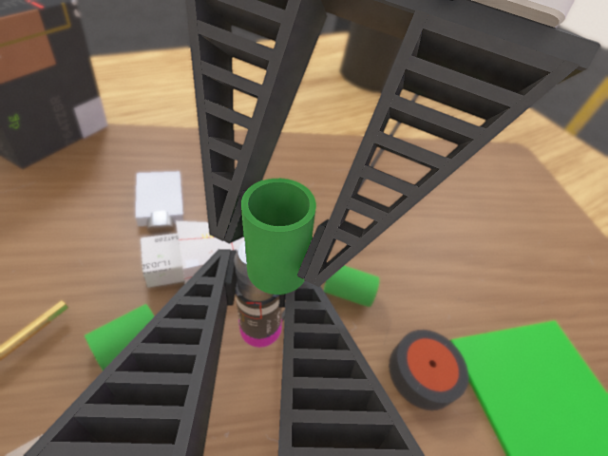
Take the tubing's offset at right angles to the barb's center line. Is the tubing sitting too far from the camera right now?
No
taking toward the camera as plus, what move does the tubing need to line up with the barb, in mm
-8 mm
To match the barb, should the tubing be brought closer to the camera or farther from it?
Farther
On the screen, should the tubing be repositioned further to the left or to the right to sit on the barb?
It should be repositioned further to the left.
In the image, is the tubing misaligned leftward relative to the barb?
No
